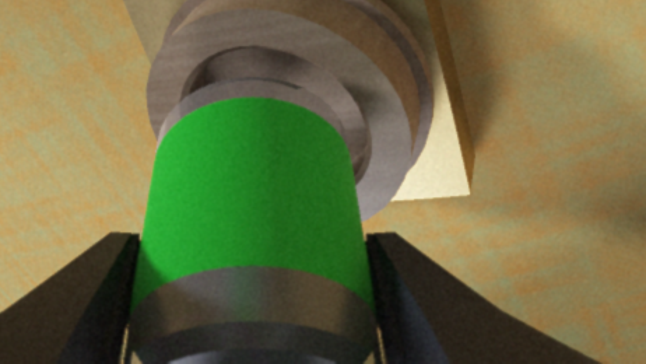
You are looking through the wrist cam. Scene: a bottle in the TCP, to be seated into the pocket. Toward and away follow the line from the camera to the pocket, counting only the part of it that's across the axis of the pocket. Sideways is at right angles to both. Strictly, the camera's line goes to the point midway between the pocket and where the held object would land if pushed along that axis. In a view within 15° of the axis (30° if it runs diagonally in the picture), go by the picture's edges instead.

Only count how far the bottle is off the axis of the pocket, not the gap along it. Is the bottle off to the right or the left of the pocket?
It's off to the left.
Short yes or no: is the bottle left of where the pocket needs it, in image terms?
Yes
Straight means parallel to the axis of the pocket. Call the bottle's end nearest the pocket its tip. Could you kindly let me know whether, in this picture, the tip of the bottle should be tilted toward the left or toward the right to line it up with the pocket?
The tip should be tilted toward the right.
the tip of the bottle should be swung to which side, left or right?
right
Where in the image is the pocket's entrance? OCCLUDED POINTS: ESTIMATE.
[272, 133]
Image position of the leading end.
[252, 146]
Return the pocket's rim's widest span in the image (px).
189 px
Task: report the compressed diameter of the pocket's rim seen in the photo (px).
141 px
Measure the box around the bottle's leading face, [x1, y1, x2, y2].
[171, 80, 333, 203]
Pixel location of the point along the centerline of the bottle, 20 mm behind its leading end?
[252, 240]
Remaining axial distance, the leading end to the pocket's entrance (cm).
0.44 cm
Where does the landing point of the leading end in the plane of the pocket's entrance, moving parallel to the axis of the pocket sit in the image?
[261, 130]
